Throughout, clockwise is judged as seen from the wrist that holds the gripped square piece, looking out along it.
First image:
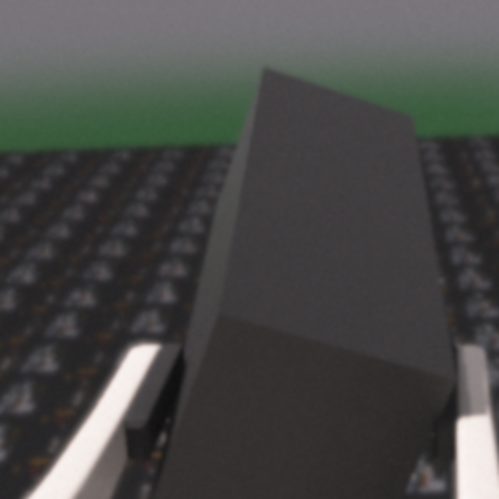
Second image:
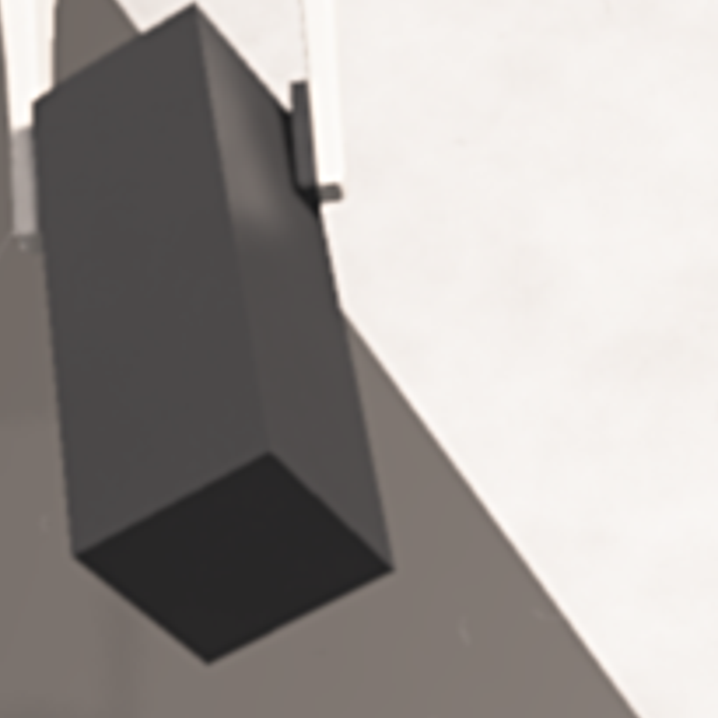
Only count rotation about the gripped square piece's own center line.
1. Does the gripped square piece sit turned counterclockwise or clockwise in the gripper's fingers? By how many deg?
21 degrees clockwise
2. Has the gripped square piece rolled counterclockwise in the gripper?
no
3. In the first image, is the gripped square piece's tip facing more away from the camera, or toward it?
away
